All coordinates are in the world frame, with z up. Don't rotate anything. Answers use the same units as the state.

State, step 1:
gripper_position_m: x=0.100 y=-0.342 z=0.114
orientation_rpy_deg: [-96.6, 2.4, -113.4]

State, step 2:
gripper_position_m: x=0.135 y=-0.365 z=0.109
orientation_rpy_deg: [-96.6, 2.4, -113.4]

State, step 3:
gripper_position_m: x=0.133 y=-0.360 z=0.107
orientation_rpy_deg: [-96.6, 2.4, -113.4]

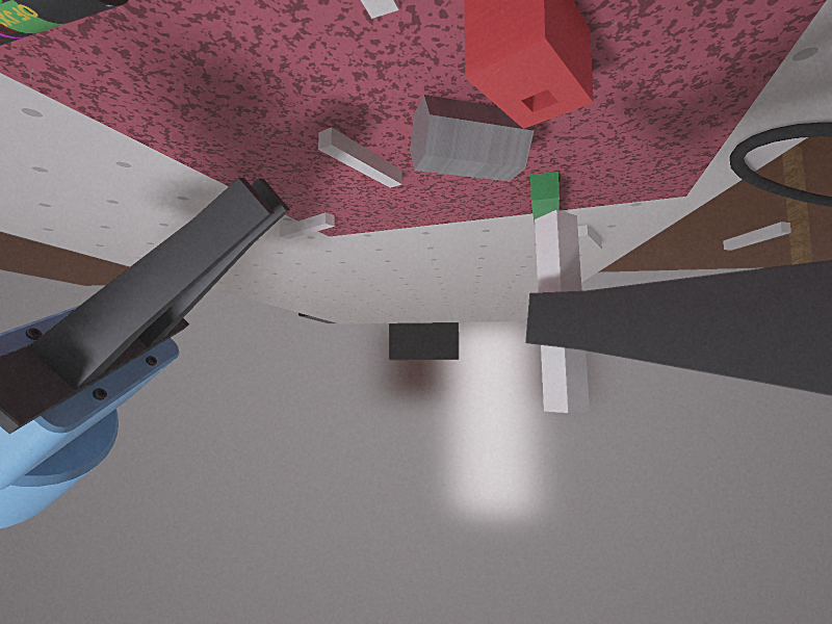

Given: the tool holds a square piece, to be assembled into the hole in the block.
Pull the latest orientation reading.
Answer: [-96.6, 2.4, -113.4]
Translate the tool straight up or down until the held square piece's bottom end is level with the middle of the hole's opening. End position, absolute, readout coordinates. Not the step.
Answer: x=0.133 y=-0.360 z=0.062
